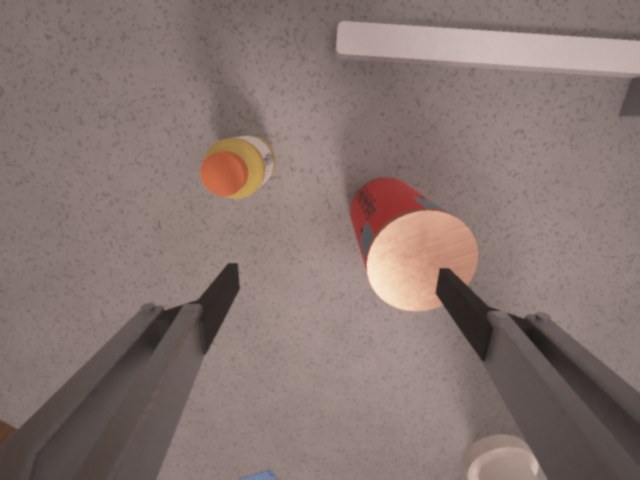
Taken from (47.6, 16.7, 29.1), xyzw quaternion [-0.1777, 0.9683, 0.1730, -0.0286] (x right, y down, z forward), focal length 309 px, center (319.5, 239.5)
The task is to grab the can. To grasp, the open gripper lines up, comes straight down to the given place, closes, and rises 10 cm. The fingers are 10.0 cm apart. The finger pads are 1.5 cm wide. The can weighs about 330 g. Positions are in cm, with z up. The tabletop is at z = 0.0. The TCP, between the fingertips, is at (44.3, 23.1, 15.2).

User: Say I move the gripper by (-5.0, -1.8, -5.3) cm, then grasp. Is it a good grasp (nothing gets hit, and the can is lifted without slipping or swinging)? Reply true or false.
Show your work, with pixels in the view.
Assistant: Open fingertips: (339, 242) and (489, 245)
Their height above the table: 9.9 cm
Way in: clear.
The fingers overlap it by 2.3 cm from their tips.
Width at the pads: 6.5 cm
Once gripped, the pads press on it head-on.
Weight: about 330 g
Center of mass: (398, 231), 0.4 cm horizontally from the middle of where it's gripped
The pads can hold that.
Answer: true

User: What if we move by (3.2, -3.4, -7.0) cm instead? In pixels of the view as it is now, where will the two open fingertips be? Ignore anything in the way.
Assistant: (232, 171) and (381, 174)

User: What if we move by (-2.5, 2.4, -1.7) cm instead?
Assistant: (276, 310) and (445, 314)

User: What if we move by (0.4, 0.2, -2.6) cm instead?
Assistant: (242, 256) and (413, 260)

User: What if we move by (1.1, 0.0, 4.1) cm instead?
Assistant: (181, 316) and (448, 322)

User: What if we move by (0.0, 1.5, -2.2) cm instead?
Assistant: (241, 281) and (411, 284)

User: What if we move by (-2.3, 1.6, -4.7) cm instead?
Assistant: (283, 275) and (431, 278)

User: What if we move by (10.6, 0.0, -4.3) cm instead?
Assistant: (85, 185) and (253, 189)

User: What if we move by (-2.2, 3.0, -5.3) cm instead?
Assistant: (276, 288) and (418, 291)
